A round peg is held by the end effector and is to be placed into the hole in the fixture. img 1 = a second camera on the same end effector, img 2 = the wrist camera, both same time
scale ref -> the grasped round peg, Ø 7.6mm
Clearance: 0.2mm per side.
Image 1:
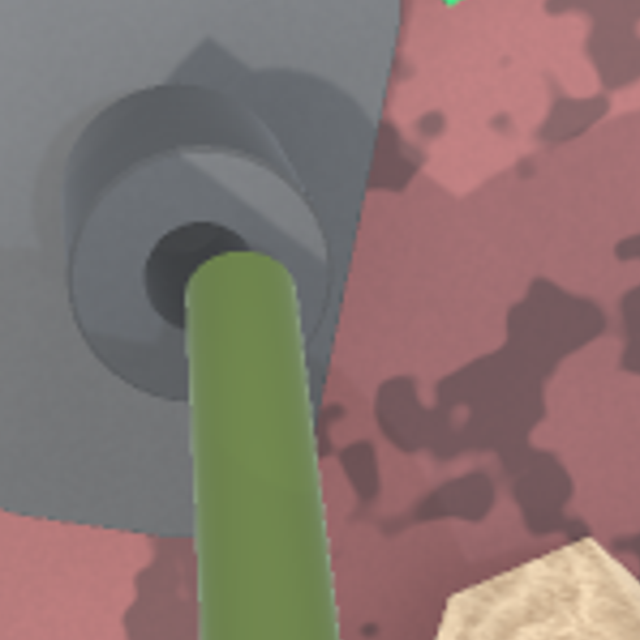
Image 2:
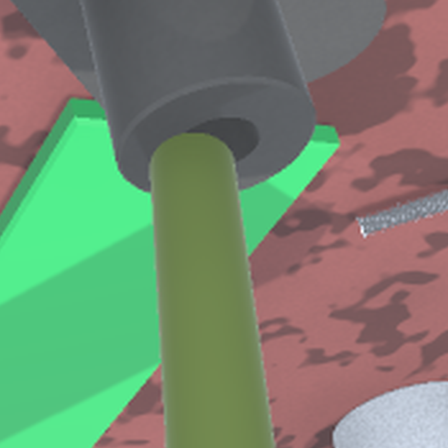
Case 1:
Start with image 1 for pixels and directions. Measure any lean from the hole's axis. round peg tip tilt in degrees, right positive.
9
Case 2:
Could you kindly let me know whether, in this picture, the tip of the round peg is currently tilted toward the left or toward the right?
The tip is tilted toward the right.
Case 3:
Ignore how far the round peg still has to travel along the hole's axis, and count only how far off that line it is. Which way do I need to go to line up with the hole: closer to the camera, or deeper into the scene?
Closer to the camera.
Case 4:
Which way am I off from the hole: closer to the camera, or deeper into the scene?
Deeper into the scene.
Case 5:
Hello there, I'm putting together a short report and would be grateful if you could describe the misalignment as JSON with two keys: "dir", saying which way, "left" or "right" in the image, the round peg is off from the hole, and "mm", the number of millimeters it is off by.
{"dir": "right", "mm": 2}
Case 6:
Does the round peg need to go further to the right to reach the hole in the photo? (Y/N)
N
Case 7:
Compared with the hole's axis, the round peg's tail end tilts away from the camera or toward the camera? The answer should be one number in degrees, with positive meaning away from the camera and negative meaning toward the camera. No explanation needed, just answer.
19
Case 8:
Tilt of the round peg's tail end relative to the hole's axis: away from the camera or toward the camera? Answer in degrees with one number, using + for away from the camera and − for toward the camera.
19
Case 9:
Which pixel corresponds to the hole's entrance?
[201, 277]
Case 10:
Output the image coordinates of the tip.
[240, 295]
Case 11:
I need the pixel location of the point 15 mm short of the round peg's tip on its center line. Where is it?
[253, 451]
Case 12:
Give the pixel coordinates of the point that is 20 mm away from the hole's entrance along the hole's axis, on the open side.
[233, 382]
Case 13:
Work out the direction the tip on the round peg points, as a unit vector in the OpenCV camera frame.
[0.00, -0.47, 0.88]
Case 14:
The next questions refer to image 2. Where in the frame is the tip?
[192, 167]
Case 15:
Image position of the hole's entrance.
[217, 144]
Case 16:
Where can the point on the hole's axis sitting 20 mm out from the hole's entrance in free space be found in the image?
[275, 349]
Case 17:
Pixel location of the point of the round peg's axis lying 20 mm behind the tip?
[208, 329]
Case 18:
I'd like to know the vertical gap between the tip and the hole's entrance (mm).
1
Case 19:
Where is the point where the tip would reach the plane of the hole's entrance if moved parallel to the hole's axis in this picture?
[188, 153]
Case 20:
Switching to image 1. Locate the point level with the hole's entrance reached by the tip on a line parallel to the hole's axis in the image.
[238, 288]
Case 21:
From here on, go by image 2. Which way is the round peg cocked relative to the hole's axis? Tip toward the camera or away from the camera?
away
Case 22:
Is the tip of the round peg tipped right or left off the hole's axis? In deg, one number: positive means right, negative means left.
5
